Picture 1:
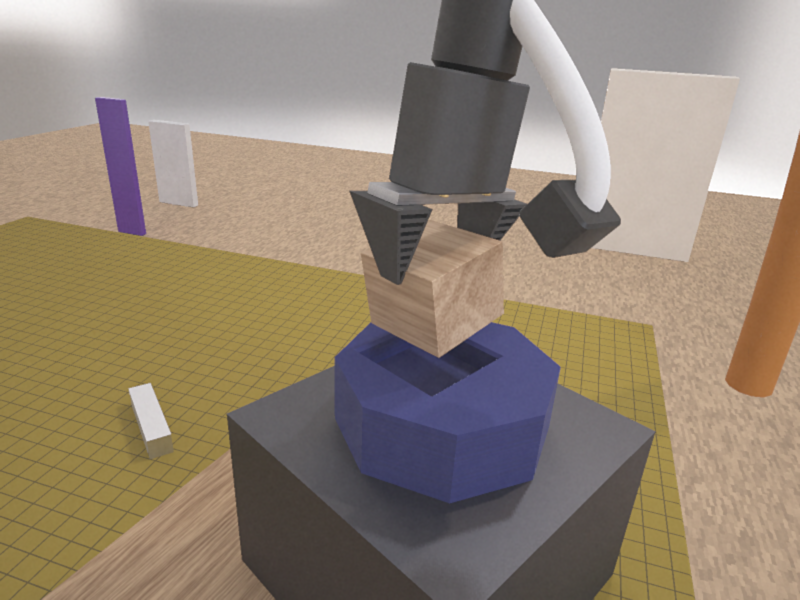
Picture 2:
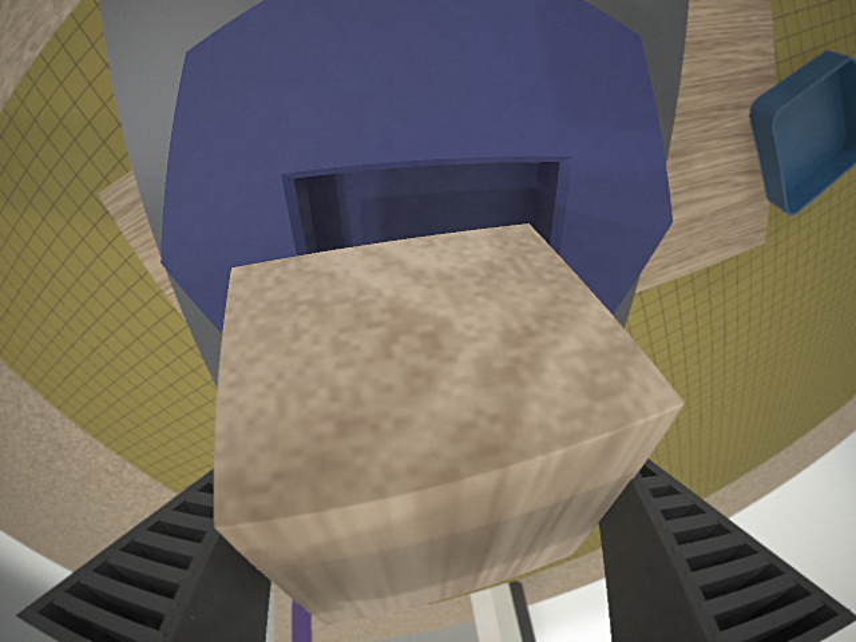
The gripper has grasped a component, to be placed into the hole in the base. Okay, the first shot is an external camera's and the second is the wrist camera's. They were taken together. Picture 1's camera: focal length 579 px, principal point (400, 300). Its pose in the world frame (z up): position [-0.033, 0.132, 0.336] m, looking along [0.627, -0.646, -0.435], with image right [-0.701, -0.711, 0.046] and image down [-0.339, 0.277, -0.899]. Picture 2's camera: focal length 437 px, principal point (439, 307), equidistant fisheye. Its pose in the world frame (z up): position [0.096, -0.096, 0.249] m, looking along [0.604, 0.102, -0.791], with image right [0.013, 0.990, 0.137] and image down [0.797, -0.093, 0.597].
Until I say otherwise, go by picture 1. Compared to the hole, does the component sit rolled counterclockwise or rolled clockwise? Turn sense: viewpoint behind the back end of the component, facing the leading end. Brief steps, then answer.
Across its leading end, its midline runs from (403, 339) to (467, 299)
Matched to the hole, that would run from (404, 340) to (467, 299)
So it's rolled about 2° clockwise
So: clockwise
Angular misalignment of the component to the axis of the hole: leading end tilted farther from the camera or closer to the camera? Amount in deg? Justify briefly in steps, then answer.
Leading end at (436, 318)
30 mm back along its center line: (433, 273)
If it were straight, that would be at (440, 271)
The difference has a component of 1.9 px closer to the camera
At about 0.7 px/mm, that's 1.9 / 0.7 = 2.7 mm
Its back end leans asin(2.7 / 30) = 5° that way, so its leading end points farther from the camera
So: farther, 5 degrees
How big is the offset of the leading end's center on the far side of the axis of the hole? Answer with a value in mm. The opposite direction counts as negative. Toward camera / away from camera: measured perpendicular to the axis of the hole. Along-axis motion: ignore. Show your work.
Picture 1: leading end at (436, 318), hole at (428, 352)
Picture 2: leading end at (393, 352), hole at (434, 284)
Let g be the gap along the axis, d the offset away from picture 1's camera, and s the offset to the right in picture 1
s ≈ 3.2 mm
In picture 1 it looks 20.1 mm out along the axis: 0.86 g + 0.51 d = 20.1
In picture 2 it looks -11.6 mm across the axis (right is positive): -0.86 d - 0.51 s = -11.6
Solving: g = 16.5 mm, d = 11.6 mm
So: 11.6
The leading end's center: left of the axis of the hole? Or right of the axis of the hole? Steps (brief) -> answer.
Leading end at (436, 318), hole at (428, 352)
Gap along the axis ≈ 16.5 mm
Pushed straight in, it lands at (434, 343)
Its miss has a component of 5.5 px right
Scale that way ≈ 1.72 px/mm
Offset = 5.5 / 1.72 = 3.2 mm
So: right
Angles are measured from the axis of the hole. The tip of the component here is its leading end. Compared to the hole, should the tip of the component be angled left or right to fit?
Left.
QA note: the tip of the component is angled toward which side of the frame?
Right
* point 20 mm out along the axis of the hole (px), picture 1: (431, 322)
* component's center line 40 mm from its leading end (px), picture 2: (453, 525)
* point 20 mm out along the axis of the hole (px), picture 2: (447, 340)
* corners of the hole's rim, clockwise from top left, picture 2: (292, 181), (563, 165), (535, 358), (334, 380)
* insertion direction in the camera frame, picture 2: [-0.14, -0.60, 0.79]
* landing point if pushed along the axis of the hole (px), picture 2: (389, 306)
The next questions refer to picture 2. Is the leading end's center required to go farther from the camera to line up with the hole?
no
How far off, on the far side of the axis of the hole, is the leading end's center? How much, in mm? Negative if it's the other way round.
4.3
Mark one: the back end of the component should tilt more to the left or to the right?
left
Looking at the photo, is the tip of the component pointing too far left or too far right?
It's pointing too far left.
